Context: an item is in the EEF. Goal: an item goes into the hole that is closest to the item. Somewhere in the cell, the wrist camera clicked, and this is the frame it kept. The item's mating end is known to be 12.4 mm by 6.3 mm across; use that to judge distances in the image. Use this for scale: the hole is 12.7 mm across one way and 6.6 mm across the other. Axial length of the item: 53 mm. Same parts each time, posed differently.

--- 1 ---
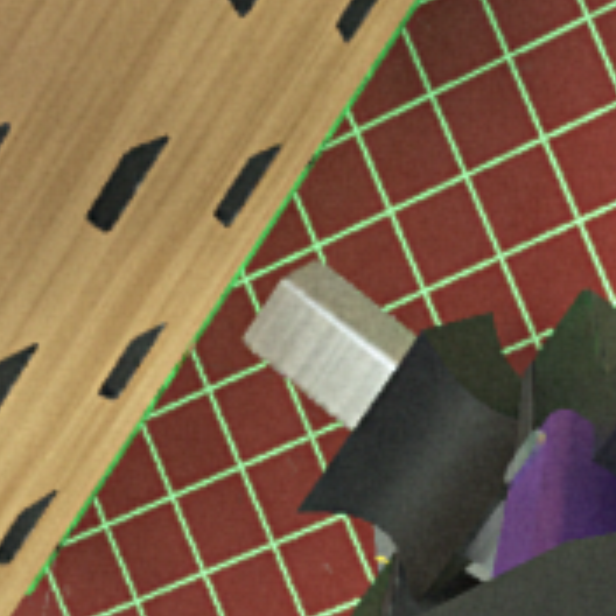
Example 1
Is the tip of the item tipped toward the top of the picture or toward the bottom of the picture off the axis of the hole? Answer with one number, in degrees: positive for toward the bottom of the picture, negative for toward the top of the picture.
0
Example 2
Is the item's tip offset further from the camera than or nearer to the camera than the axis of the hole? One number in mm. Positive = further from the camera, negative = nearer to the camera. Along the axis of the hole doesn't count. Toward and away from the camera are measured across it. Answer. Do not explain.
0.0
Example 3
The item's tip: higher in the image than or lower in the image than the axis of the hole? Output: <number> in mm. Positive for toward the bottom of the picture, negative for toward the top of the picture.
0.0
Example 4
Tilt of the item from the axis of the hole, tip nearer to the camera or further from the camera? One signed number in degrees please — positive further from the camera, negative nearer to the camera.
0
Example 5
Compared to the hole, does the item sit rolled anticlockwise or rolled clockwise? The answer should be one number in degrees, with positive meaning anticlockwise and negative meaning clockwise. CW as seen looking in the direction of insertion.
0
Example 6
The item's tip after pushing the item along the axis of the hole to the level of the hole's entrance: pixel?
(123, 184)
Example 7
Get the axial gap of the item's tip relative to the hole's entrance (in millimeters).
21.5 mm

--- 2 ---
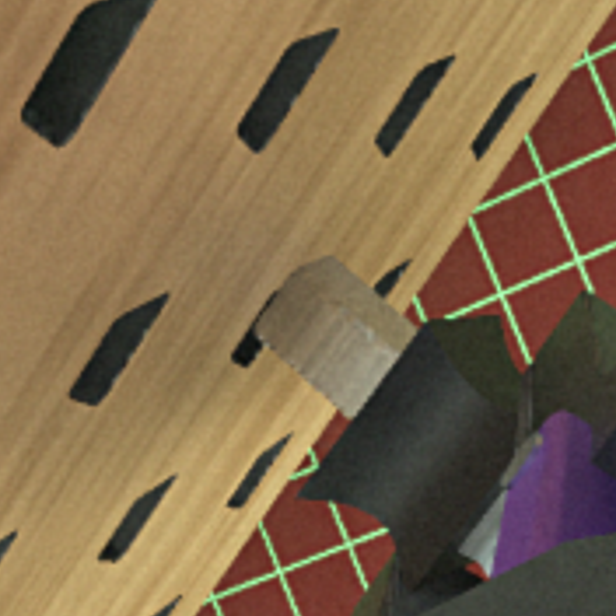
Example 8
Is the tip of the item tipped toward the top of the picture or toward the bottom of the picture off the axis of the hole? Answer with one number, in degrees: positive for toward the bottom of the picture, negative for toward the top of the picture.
-1
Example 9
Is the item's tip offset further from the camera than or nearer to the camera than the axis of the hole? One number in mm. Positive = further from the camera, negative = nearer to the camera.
-1.2
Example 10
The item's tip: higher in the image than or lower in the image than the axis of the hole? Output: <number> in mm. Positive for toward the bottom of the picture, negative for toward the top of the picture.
-3.3
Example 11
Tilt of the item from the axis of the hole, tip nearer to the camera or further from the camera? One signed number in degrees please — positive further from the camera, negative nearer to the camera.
+2
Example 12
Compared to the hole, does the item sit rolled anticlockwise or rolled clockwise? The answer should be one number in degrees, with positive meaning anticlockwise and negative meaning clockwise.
-3
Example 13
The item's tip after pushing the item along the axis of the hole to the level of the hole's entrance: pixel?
(283, 297)
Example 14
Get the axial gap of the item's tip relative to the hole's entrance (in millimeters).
0.3 mm

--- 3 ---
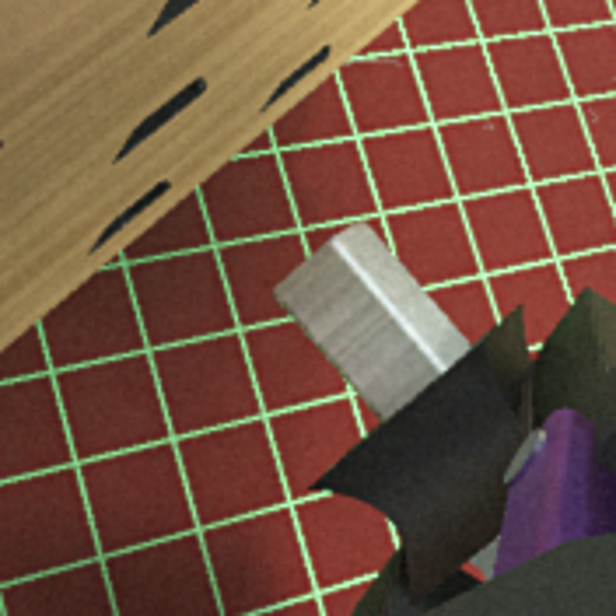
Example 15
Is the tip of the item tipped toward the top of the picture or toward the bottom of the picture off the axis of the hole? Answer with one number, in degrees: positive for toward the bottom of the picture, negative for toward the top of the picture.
-5
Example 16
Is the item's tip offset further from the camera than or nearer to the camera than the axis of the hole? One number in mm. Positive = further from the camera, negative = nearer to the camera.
-2.0
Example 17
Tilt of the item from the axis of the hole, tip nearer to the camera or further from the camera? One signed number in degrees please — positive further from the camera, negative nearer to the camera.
+1
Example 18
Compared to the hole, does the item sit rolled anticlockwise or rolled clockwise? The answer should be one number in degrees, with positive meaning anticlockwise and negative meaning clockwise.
+41
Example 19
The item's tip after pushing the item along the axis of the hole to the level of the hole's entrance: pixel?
(158, 113)
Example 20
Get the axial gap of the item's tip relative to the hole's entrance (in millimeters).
20.6 mm

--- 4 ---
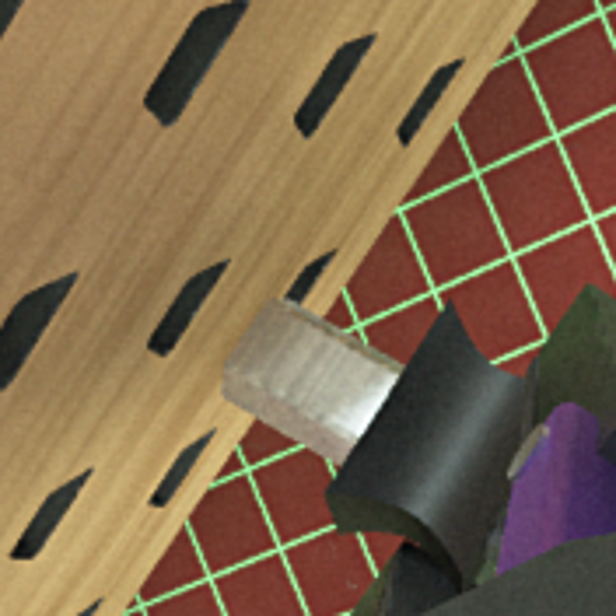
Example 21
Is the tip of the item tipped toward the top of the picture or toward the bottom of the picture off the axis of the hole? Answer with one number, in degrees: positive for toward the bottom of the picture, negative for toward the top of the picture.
+8
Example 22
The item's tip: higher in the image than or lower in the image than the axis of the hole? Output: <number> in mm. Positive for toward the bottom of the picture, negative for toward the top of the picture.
-2.0
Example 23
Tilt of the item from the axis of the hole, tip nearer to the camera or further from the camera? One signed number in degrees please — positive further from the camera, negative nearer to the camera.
-2
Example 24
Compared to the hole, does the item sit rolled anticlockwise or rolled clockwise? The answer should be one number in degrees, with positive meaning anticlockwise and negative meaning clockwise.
-30
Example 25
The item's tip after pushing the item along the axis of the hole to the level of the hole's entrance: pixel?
(195, 293)
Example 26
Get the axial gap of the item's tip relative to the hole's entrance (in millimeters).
7.6 mm

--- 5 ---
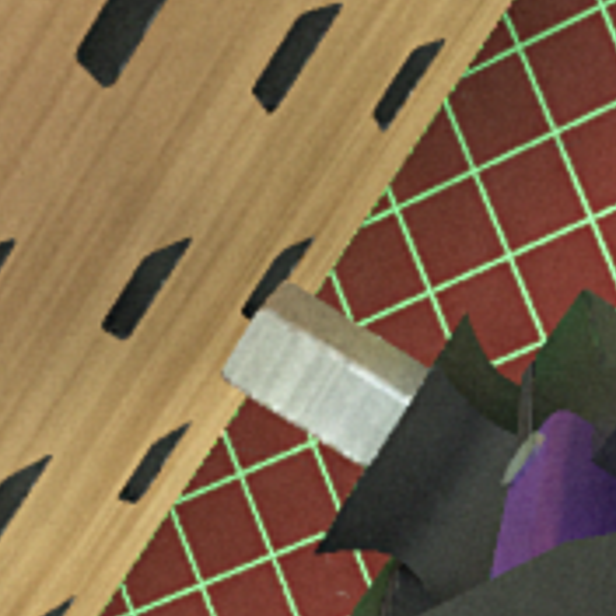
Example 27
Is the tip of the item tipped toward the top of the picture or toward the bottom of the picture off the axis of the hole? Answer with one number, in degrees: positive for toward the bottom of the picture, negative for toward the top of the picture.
+8
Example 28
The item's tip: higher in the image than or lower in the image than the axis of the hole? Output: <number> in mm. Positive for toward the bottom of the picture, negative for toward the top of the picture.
-3.3
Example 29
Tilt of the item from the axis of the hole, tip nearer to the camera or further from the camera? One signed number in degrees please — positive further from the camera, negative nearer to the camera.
-14
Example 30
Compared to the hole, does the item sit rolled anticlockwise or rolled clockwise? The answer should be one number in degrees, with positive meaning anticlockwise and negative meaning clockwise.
0
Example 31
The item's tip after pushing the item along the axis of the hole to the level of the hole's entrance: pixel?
(163, 264)
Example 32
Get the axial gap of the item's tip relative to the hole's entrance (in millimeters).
11.5 mm

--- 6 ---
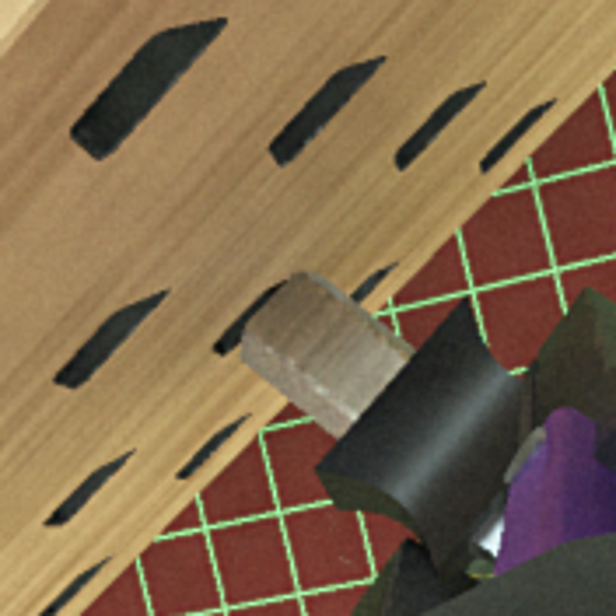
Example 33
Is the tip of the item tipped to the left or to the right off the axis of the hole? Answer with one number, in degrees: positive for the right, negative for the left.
-9
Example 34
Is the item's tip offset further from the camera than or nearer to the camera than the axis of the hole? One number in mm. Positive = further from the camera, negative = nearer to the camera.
-0.8
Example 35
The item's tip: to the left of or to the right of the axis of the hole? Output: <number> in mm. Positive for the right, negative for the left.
+2.4
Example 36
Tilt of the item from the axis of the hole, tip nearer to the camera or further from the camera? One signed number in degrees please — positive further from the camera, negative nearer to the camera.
+4
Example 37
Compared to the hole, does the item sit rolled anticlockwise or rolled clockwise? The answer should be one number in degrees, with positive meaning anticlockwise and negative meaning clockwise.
-28
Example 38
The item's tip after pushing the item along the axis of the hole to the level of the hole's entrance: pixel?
(268, 300)
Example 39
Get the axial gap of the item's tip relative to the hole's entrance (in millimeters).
1.0 mm

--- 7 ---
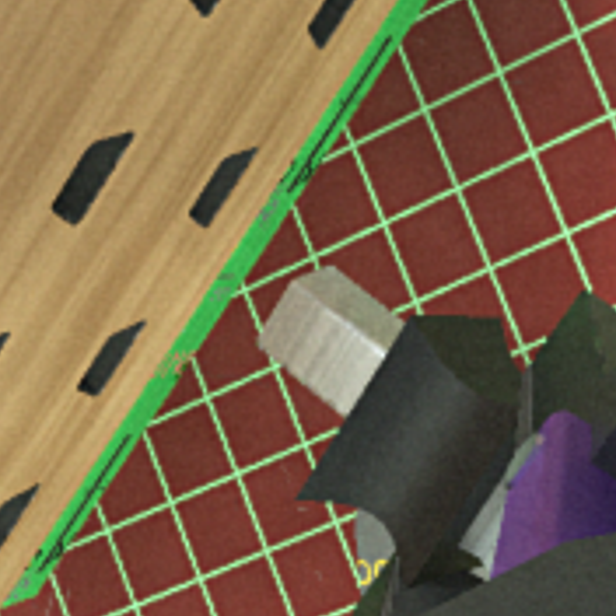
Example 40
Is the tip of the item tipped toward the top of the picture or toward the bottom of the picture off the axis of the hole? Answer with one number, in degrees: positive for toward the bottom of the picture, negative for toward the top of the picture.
+1
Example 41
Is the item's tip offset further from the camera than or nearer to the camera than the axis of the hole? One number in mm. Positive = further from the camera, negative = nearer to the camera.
+1.9
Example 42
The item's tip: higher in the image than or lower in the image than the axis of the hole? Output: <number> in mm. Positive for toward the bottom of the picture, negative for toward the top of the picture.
-2.9
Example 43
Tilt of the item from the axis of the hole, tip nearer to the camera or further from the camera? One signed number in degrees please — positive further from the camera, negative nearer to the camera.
+6
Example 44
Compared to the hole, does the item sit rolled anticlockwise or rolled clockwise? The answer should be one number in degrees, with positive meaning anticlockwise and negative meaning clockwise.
0
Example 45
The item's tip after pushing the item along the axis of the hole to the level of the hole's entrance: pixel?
(113, 164)
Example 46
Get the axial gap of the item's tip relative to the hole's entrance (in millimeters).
27.0 mm

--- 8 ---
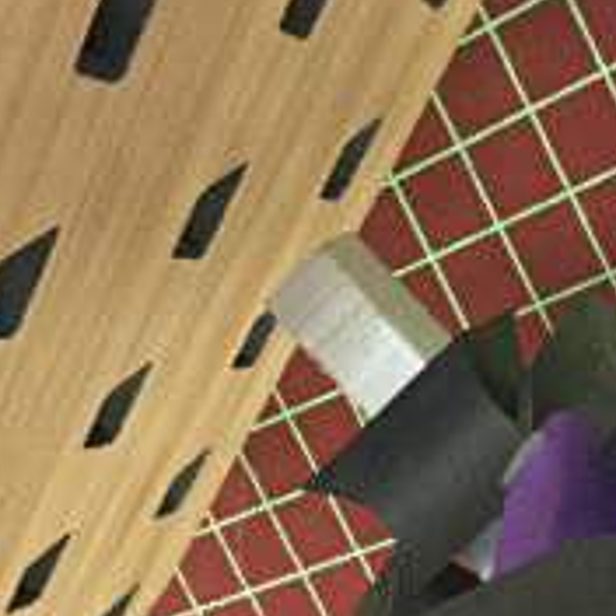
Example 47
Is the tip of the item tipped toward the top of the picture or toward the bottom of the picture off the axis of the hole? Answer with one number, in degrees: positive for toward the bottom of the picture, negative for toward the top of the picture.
-9
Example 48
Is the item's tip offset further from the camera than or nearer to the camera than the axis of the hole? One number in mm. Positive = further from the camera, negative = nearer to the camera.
+0.1
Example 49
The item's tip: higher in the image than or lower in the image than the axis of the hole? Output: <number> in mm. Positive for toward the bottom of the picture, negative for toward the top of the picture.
-1.6
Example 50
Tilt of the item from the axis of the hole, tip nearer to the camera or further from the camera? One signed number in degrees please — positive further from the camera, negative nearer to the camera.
-7
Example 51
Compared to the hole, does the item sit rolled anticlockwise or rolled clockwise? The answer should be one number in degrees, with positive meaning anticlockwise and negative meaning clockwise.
-16
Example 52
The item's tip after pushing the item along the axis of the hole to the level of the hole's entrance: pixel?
(216, 205)
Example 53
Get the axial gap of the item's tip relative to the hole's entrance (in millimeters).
11.4 mm
